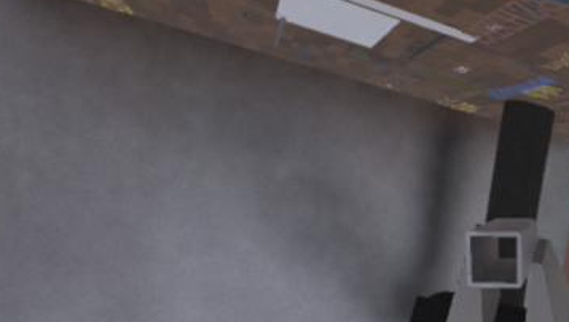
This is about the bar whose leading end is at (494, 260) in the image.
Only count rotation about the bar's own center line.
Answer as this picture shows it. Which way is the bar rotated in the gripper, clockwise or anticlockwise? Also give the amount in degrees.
12 deg anticlockwise

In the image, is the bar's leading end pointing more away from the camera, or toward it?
Toward
